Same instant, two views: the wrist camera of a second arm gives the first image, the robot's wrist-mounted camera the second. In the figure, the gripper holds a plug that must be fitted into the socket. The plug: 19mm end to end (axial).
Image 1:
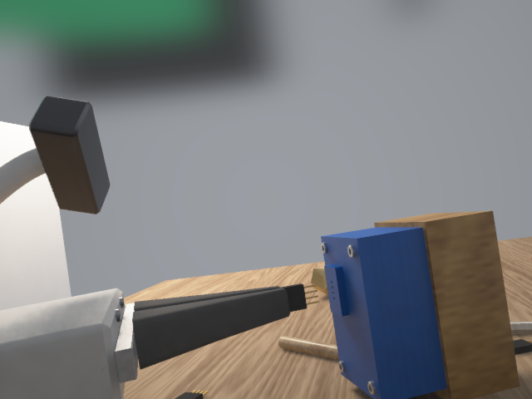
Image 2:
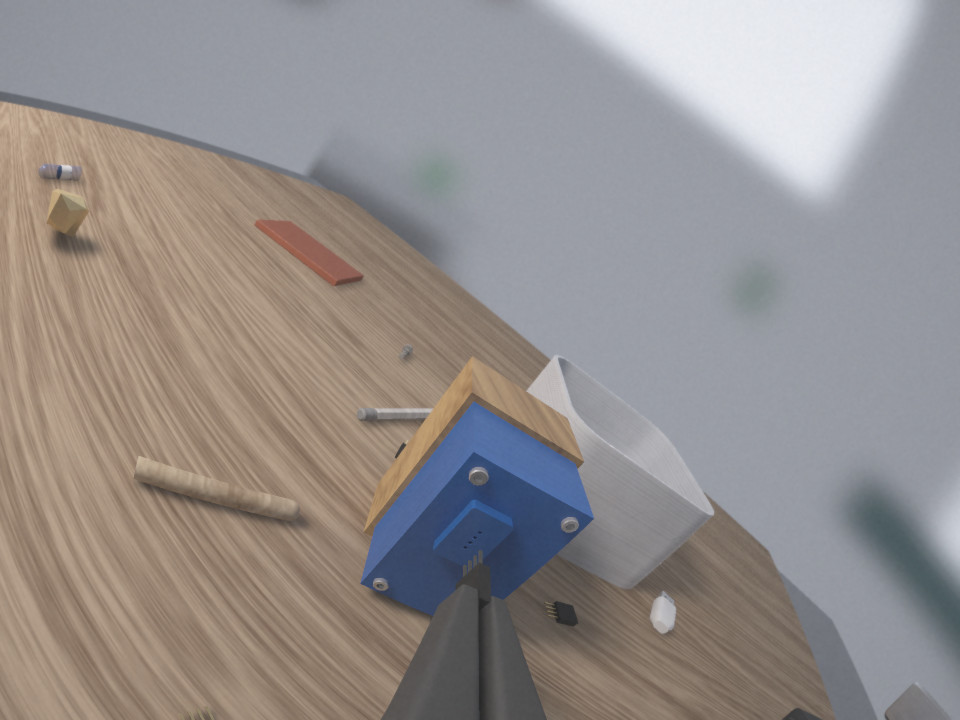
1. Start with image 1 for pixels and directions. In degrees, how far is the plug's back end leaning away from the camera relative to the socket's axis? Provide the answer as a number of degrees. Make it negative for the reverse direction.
0
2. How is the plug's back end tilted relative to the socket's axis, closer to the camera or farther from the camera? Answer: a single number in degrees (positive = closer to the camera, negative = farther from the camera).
0
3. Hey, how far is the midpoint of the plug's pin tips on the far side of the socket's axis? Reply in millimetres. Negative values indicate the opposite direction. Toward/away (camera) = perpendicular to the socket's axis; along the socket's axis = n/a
0.0
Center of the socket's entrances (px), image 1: [332, 290]
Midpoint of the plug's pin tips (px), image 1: [317, 293]
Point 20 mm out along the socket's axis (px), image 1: [291, 298]
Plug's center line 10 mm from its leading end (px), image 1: [296, 297]
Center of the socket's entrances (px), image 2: [472, 540]
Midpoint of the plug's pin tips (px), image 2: [472, 558]
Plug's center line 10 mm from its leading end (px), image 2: [472, 584]
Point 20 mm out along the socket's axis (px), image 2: [472, 591]
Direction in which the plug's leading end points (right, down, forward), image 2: [-0.01, -0.36, 0.93]
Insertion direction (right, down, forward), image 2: [-0.01, -0.36, 0.93]
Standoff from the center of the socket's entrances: 7.5 mm
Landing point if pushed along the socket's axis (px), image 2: [472, 540]
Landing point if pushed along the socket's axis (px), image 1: [332, 290]
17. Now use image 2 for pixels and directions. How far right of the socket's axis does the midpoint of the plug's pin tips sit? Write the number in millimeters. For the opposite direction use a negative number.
0.0
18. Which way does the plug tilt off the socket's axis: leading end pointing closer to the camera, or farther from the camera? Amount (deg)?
0°
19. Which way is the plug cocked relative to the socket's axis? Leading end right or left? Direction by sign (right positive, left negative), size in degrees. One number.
0
